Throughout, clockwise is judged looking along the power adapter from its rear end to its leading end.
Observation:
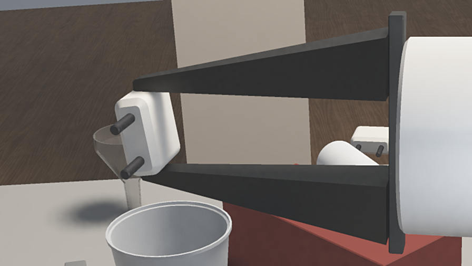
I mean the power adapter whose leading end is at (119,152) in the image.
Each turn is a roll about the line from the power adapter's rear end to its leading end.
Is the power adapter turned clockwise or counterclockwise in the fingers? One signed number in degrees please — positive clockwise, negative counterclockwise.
8
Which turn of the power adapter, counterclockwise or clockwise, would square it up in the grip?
Counterclockwise
